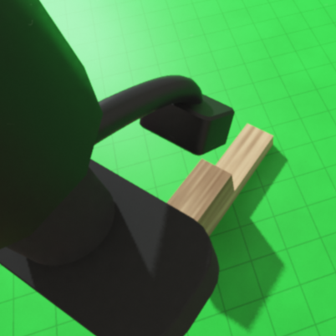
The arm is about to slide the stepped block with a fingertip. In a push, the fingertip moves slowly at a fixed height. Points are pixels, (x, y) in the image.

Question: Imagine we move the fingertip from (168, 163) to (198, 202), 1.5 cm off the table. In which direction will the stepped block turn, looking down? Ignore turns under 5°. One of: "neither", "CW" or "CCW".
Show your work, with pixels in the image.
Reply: In the image, it goes mostly down.
The center of mass is at (213, 190).
The push's line passes left of the center of mass.
Pushing down, left of the center of mass, turns it counterclockwise.
Answer: CCW
